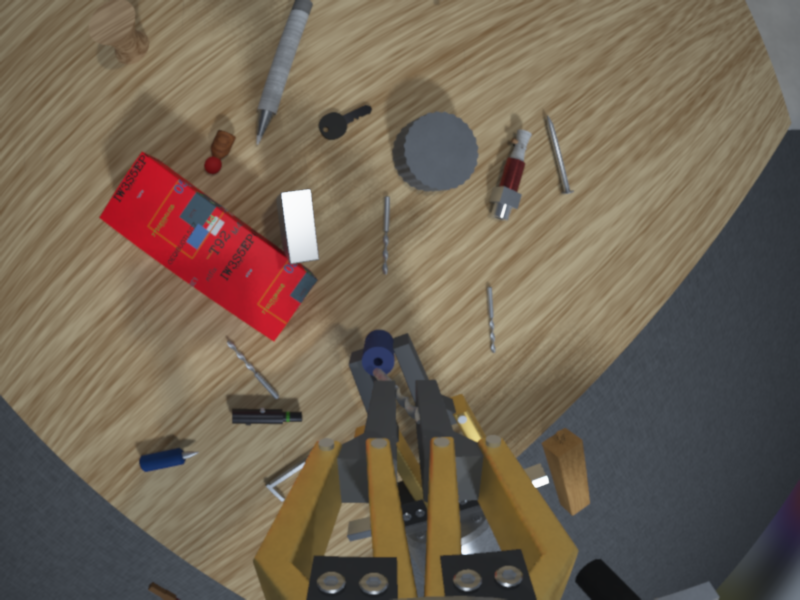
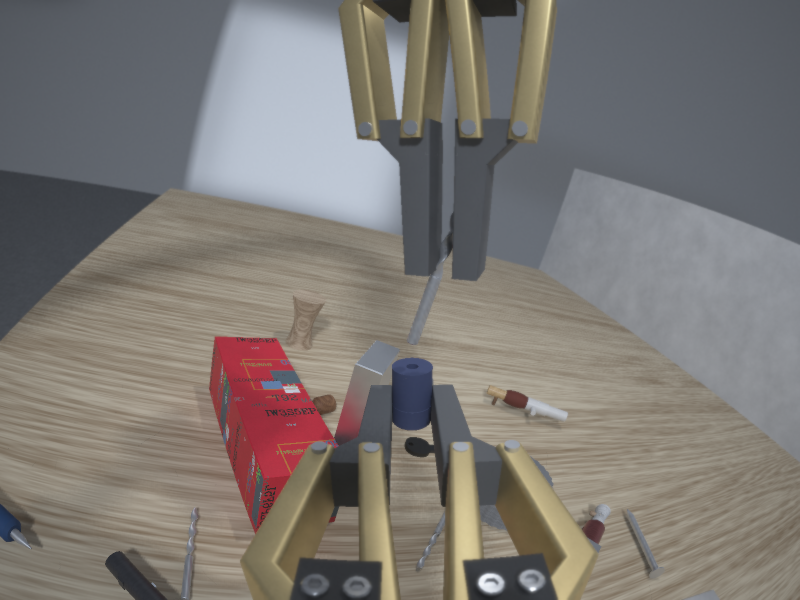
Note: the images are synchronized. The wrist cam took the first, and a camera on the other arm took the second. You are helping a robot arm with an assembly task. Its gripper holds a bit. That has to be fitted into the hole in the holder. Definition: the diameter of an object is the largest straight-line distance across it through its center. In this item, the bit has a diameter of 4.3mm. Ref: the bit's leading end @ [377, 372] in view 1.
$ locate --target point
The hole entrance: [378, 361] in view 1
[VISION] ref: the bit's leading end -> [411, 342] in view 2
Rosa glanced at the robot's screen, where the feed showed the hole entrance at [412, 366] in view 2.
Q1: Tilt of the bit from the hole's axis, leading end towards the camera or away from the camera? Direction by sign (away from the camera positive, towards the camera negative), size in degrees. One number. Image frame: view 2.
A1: -3
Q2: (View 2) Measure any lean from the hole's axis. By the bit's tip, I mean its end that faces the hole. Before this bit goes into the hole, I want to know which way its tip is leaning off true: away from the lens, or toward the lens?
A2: Toward the lens
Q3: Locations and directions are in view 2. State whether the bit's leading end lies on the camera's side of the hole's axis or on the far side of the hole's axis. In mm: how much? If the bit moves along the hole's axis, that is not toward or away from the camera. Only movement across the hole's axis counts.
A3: 0.6 mm to the camera's side
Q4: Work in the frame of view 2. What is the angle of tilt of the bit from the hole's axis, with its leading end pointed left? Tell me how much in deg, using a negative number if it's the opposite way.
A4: 18
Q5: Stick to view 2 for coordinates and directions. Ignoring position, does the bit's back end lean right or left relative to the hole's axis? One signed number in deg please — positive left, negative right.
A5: -18
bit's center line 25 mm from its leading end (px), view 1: [393, 389]
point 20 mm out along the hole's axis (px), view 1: [376, 381]
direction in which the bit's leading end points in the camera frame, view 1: [-0.30, -0.13, 0.94]
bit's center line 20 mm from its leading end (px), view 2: [430, 292]
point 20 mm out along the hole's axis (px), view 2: [412, 315]
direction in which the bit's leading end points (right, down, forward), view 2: [-0.31, 0.91, 0.26]
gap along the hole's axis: 9.8 mm
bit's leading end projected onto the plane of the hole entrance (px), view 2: [411, 367]
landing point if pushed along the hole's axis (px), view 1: [377, 363]
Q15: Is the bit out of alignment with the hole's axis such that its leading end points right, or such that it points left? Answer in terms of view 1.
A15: left
